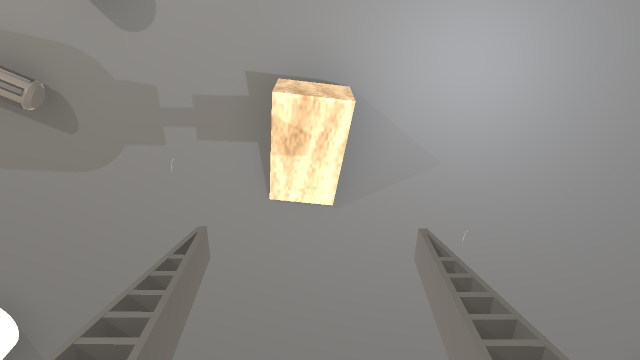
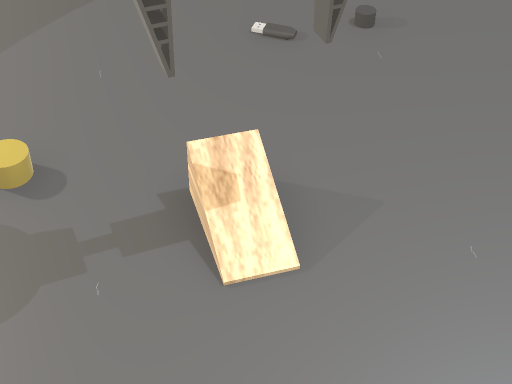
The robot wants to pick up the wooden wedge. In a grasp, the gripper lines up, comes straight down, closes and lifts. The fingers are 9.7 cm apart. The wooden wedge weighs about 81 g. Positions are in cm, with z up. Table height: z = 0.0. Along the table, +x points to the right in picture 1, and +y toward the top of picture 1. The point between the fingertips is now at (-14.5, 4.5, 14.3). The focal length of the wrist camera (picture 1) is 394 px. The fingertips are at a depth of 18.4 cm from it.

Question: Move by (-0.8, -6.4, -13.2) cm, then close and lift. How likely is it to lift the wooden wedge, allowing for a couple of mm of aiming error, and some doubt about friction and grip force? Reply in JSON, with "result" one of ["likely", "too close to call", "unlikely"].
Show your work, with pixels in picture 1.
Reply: Open fingertips: (247, 218) and (362, 219)
Their height above the table: 1.1 cm
Way in: clear.
Between the pads: nothing. They close 1.8 cm to the side of it.
Answer: {"result": "unlikely"}

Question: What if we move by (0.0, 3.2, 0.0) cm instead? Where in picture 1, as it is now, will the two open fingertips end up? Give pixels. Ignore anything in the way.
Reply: (199, 178) and (423, 181)

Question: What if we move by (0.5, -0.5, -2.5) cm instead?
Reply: (230, 224) and (413, 225)
